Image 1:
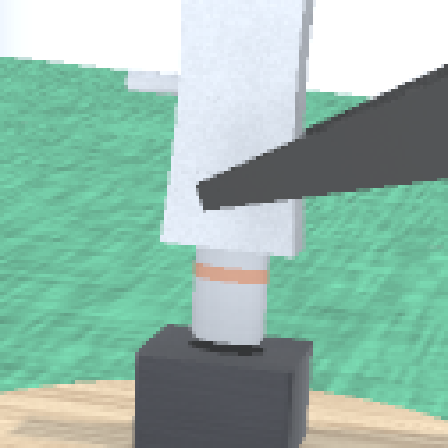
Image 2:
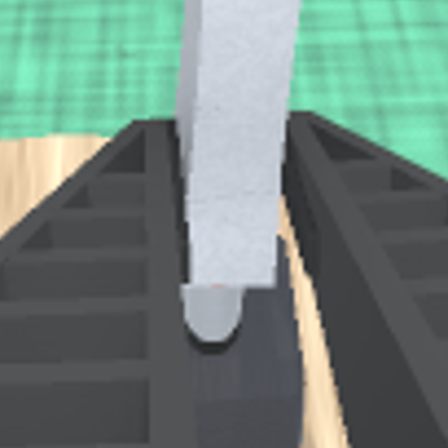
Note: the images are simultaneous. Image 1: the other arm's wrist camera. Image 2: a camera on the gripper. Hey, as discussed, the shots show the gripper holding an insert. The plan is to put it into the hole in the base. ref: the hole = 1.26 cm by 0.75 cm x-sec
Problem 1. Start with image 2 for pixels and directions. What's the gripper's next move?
Tilt the insert's top 4° to the left, pivoting on its tip. Then slide it straight in.
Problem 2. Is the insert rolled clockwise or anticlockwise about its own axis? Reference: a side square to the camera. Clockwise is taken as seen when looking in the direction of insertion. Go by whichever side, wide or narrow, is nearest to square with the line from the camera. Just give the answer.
anticlockwise
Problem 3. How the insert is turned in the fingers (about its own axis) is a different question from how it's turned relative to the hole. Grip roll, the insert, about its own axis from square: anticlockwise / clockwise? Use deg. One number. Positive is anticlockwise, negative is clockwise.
0
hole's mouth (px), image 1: (226, 347)
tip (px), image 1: (226, 339)
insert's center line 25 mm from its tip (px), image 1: (236, 184)
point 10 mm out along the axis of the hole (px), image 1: (229, 287)
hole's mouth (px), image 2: (210, 315)
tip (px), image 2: (210, 307)
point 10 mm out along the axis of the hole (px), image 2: (209, 256)
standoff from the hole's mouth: 1 mm
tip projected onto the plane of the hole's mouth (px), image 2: (210, 315)
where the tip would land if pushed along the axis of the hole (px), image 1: (226, 347)
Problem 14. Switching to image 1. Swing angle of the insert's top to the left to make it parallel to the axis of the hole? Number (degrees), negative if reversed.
1
